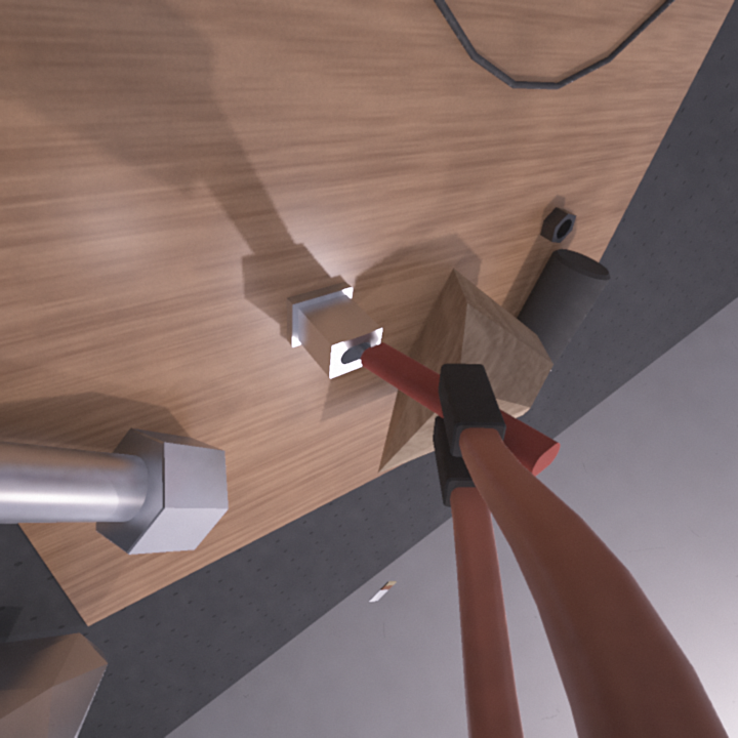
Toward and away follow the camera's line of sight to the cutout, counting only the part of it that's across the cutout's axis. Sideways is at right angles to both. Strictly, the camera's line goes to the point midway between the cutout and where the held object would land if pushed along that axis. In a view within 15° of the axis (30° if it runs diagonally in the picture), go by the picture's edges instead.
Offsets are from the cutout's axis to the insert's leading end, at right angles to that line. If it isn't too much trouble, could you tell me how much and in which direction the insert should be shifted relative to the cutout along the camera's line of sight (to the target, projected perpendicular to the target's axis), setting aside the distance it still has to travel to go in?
2.6 mm toward the camera
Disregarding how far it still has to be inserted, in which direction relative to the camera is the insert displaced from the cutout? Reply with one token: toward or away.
away
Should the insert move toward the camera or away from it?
toward
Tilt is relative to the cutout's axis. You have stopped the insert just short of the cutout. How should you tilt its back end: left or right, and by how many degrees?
Left, 11.3°
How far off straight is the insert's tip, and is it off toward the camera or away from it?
5.9°, away from the camera
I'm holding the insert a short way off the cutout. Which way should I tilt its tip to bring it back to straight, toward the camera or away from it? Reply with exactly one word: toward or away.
toward
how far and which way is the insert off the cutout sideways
3.8 mm right
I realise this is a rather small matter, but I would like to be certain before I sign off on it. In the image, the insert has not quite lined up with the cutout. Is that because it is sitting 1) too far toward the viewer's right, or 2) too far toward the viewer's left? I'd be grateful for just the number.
1
